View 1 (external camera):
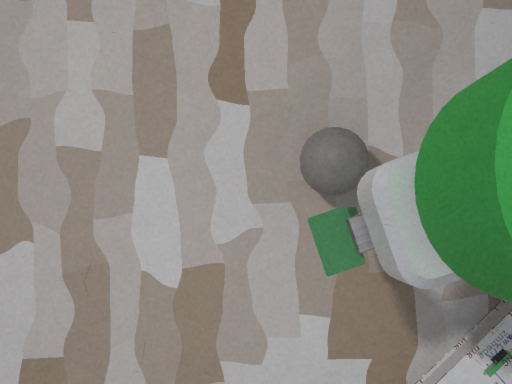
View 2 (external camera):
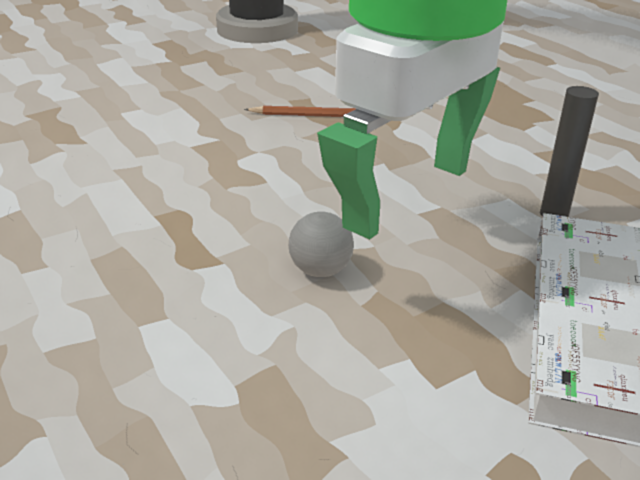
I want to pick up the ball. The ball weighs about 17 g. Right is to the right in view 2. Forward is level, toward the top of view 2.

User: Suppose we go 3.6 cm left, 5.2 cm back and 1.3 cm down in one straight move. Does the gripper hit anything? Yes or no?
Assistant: No
